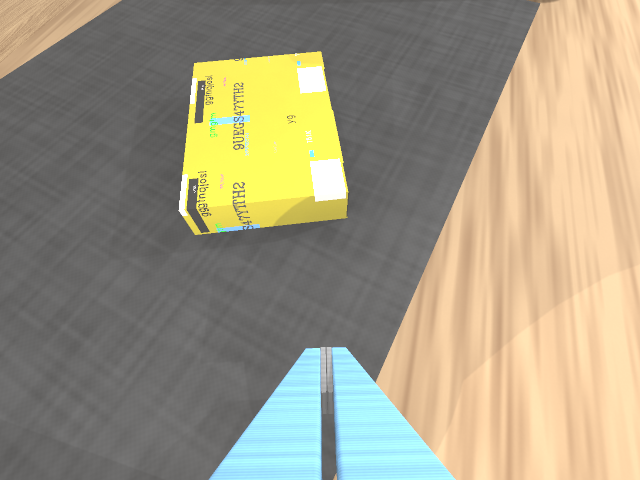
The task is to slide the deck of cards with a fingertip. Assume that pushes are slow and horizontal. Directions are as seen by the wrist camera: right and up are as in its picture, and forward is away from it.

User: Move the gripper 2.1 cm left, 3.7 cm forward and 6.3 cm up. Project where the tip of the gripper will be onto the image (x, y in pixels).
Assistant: [275, 183]

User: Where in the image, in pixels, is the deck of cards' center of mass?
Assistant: [264, 134]

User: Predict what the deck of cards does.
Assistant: It slides along with almost no turn.
